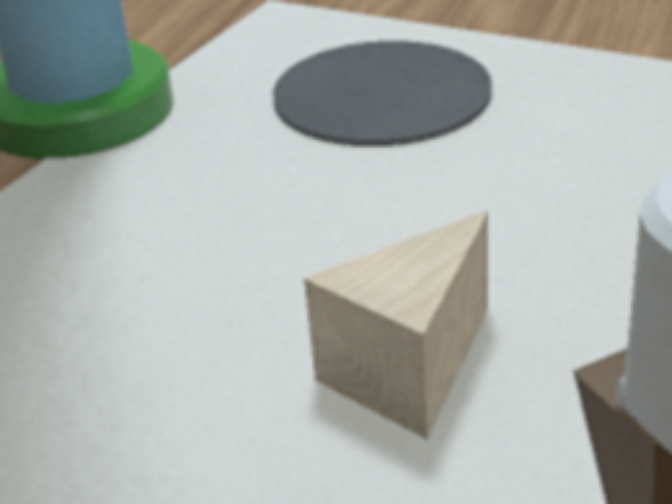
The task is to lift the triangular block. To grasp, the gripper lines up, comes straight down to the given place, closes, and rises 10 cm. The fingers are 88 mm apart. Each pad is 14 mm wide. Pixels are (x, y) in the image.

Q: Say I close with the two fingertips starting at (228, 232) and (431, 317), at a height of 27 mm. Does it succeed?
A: No.
